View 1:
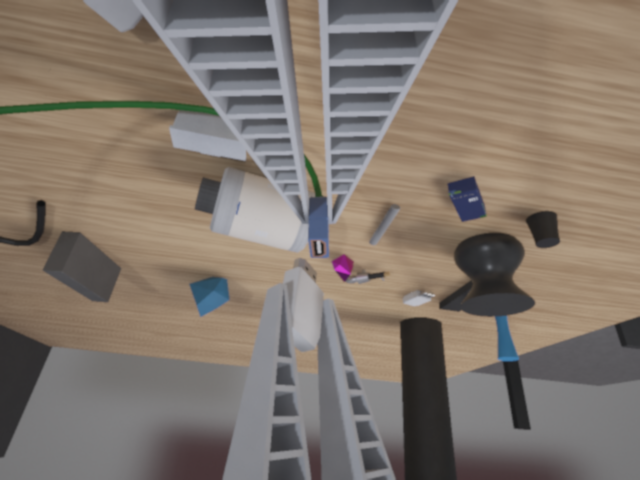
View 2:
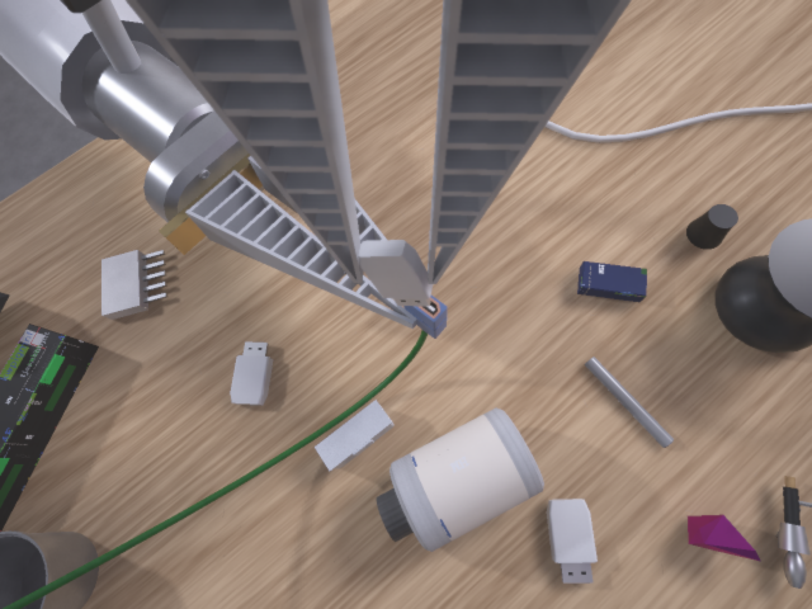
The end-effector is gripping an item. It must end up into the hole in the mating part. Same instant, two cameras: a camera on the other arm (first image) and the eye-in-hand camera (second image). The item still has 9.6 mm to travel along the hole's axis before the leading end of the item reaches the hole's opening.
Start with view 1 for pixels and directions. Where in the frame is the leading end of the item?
[307, 267]
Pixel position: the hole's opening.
[318, 248]
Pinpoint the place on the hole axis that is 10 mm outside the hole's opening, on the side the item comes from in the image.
[318, 268]
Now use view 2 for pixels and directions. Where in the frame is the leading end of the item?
[414, 301]
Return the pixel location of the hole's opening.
[424, 302]
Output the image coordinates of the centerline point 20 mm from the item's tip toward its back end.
[398, 275]
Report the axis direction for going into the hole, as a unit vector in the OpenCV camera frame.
[0.06, 0.39, 0.92]
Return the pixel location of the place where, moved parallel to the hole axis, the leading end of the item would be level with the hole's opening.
[416, 310]
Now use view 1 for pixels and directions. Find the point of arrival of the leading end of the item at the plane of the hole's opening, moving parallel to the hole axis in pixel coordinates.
[307, 248]
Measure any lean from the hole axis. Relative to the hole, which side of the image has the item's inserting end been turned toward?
Right
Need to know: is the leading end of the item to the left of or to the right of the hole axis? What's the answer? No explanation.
left
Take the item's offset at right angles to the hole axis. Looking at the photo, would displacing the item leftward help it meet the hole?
No
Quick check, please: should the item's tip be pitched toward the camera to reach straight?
Yes
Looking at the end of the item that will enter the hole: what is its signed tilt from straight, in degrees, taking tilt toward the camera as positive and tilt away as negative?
-16°
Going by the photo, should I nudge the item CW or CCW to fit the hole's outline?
Nudge it 29° CW.
